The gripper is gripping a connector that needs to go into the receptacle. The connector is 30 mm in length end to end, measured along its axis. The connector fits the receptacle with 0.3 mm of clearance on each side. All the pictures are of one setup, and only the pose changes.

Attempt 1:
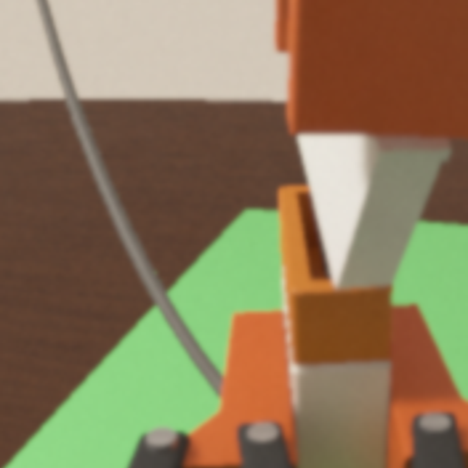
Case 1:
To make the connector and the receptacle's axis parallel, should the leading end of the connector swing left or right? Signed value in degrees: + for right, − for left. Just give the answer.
10
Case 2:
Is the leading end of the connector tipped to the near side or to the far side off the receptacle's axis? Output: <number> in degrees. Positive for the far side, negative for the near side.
30
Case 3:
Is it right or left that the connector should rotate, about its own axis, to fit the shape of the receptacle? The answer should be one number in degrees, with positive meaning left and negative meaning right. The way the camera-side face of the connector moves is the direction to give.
9
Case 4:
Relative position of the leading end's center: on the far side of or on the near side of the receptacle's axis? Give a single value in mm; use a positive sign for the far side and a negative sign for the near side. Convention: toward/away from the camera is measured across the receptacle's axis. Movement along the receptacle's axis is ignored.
-12

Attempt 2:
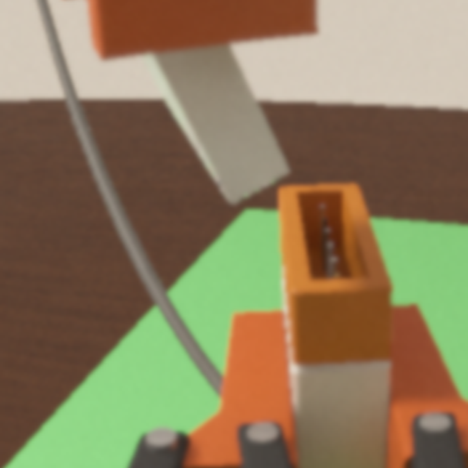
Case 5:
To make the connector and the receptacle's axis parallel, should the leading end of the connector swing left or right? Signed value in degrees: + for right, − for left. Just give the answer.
-20
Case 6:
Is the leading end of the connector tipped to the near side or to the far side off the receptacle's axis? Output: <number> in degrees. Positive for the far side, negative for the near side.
15
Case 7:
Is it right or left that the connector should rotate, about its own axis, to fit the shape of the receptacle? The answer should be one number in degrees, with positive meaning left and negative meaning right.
15
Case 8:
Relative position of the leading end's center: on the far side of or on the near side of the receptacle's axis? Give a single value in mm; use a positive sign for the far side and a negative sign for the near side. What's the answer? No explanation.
-17

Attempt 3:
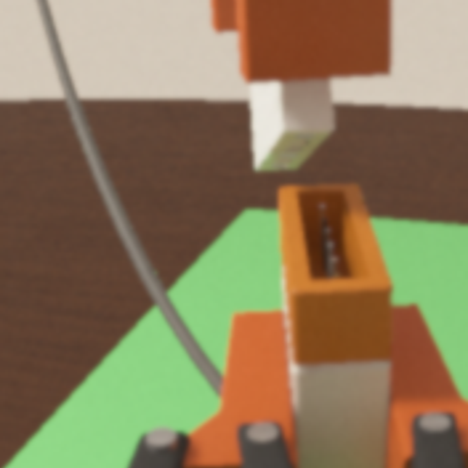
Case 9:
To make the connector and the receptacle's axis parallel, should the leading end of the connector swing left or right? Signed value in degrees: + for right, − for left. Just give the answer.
-3
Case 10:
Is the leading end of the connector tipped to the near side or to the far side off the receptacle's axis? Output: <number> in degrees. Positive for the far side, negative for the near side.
-27
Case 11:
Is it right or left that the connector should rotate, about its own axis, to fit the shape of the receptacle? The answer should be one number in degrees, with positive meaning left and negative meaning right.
7
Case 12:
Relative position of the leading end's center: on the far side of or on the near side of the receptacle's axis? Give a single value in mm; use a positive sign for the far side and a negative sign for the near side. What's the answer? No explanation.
15

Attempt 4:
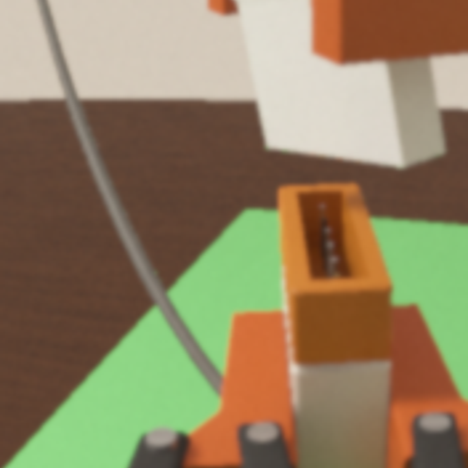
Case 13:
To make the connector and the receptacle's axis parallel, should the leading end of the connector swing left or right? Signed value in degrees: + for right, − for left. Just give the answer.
-9
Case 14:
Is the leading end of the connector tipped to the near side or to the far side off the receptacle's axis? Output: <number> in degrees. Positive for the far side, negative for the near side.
-5
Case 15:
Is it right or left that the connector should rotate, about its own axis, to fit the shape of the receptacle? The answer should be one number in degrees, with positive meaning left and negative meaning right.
31
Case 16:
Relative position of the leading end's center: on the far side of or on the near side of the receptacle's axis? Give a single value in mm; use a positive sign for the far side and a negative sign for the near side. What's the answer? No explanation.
1

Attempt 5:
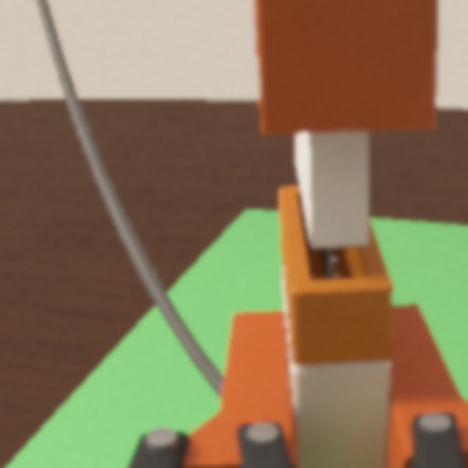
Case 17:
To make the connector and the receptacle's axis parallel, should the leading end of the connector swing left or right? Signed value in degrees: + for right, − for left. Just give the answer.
0
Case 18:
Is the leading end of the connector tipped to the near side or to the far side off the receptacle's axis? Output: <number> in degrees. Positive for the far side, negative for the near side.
0
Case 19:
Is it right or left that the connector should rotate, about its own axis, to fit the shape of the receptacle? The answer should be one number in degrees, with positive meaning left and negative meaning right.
0
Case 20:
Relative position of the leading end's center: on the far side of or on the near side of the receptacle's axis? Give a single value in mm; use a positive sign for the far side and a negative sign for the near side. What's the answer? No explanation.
0

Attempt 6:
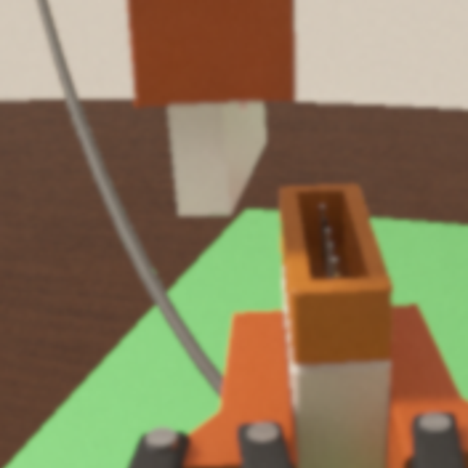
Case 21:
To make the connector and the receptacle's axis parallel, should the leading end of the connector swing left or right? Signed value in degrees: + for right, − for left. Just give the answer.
-1
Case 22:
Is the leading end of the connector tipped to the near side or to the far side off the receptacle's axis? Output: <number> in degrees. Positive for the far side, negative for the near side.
0
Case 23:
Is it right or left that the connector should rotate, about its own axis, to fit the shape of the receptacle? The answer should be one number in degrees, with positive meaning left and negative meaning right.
-10
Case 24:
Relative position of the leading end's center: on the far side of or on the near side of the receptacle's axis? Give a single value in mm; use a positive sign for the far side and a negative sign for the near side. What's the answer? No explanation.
10

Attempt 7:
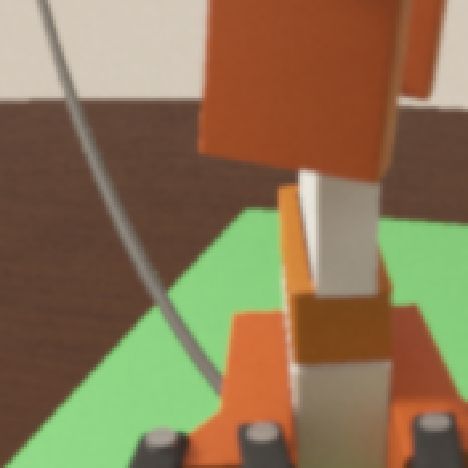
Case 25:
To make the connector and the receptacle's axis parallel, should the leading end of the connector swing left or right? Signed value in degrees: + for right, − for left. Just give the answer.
1
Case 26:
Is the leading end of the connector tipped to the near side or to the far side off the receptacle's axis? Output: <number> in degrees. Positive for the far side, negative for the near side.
2
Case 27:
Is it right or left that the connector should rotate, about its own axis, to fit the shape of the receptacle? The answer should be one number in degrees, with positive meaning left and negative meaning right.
0
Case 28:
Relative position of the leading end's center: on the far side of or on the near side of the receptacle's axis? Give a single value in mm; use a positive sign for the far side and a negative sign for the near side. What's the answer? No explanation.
-9

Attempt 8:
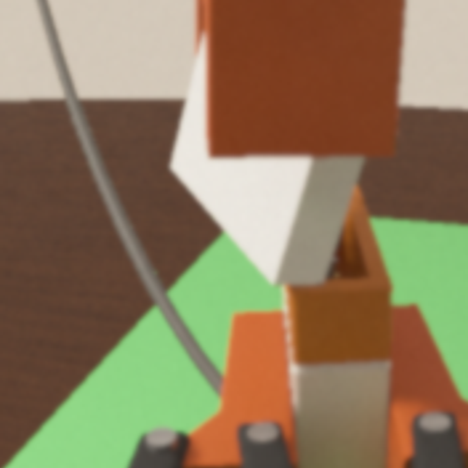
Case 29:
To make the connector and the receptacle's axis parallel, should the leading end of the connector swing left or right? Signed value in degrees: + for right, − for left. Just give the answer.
17
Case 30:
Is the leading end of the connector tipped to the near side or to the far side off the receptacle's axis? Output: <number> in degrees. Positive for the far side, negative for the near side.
2
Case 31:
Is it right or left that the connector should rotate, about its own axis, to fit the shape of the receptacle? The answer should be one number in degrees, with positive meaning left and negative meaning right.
26
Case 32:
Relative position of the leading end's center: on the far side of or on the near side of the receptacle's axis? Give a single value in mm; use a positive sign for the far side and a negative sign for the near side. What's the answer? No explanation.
-10
